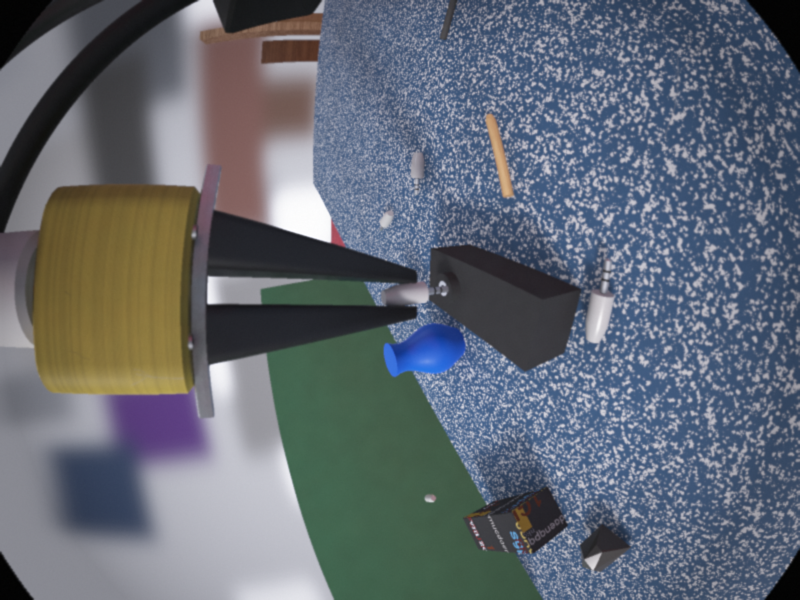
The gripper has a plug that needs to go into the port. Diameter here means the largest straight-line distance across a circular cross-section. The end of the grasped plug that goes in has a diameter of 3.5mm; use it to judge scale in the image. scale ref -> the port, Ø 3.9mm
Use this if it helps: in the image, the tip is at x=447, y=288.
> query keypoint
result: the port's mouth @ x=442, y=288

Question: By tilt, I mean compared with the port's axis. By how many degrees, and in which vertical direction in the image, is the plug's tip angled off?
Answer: 2° down
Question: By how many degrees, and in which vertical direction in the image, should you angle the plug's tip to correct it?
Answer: 2° up
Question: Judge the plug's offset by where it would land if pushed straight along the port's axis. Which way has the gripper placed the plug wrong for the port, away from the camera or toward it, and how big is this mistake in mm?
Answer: Toward the camera, 9 mm.
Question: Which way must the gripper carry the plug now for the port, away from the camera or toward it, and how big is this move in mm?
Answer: Away from the camera, 9 mm.
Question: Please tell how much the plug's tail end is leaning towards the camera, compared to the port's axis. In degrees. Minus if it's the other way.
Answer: +1
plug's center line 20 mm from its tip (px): x=412, y=293
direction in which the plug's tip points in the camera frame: [0.91, -0.15, 0.39]
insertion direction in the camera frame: [0.91, -0.18, 0.37]
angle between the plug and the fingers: 16°
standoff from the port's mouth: 3 mm
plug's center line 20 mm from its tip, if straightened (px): x=412, y=295
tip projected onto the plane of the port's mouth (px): x=452, y=288
